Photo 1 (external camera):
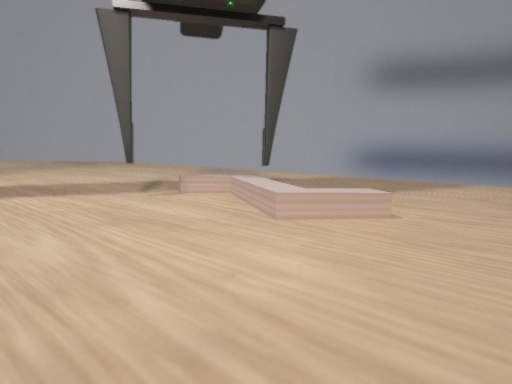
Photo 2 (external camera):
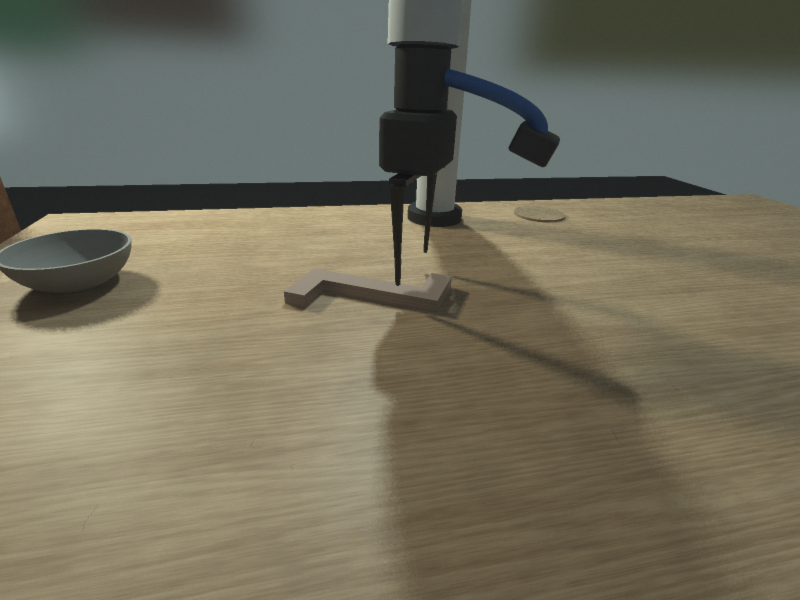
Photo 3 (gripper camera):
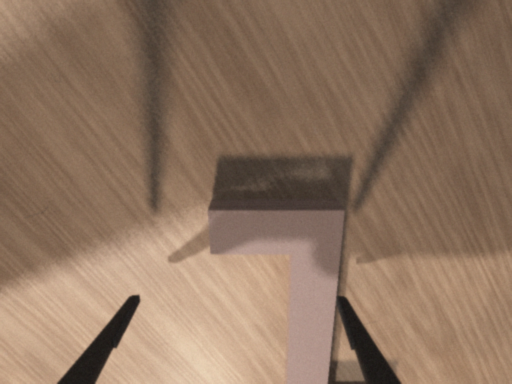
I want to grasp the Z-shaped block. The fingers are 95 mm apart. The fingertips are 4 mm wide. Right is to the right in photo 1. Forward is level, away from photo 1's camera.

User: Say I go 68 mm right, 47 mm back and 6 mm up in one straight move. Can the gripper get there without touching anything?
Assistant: Yes.
